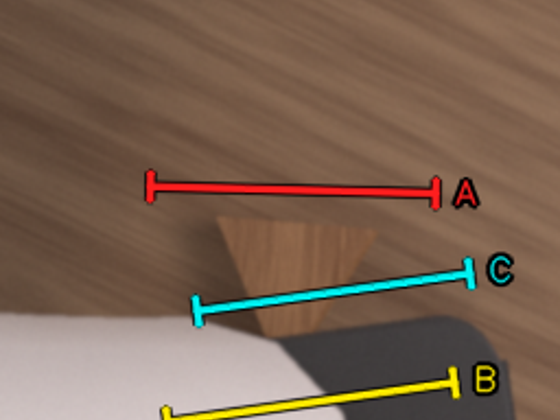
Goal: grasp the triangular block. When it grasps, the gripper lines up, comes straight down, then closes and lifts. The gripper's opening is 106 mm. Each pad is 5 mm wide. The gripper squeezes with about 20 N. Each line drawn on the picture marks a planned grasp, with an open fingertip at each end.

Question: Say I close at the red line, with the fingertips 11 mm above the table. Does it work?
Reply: No
